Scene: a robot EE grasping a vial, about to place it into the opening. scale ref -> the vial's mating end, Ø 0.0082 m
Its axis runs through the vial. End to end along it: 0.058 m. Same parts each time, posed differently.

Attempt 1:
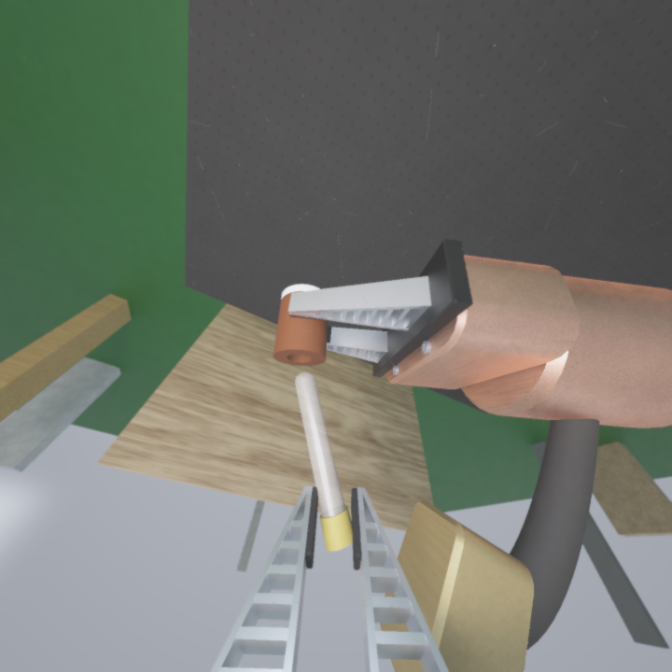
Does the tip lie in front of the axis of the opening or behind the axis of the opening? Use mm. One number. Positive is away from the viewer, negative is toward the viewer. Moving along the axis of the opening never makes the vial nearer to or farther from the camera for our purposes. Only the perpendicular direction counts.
+2.7
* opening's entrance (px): [299, 358]

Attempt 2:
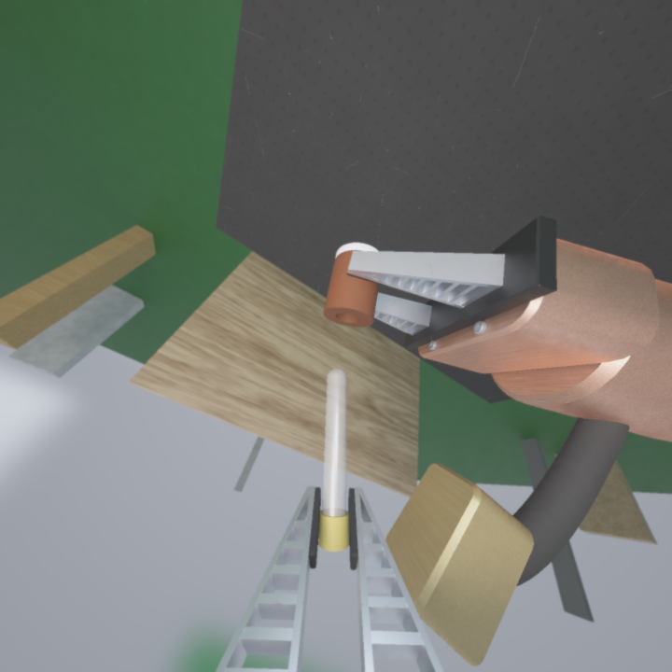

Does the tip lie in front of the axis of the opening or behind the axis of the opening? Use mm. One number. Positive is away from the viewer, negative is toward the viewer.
+4.4
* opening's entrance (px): [347, 318]

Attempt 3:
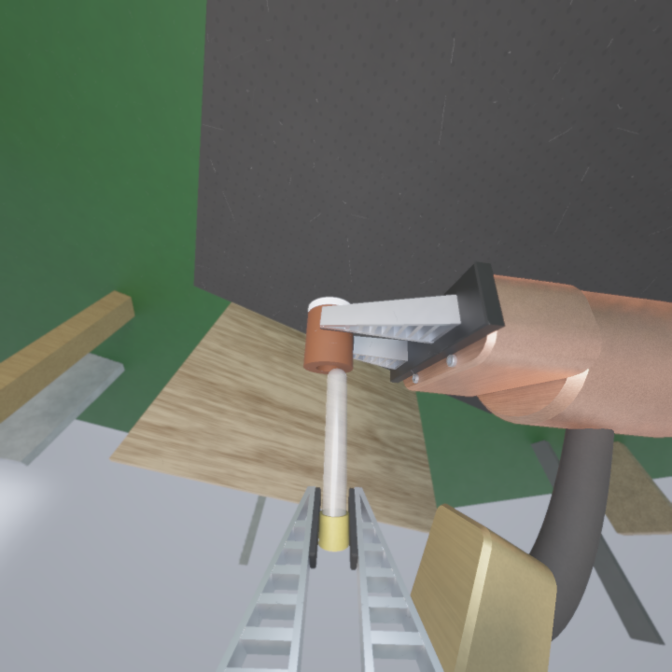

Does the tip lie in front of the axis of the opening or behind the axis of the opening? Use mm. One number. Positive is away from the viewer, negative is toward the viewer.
-3.6
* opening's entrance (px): [328, 368]

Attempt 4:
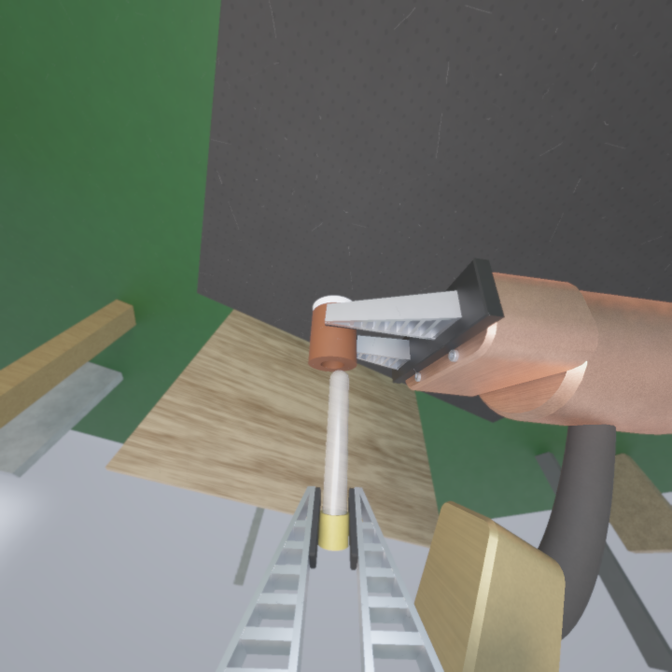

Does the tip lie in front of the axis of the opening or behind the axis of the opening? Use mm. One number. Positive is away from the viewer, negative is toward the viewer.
-1.4
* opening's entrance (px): [332, 364]
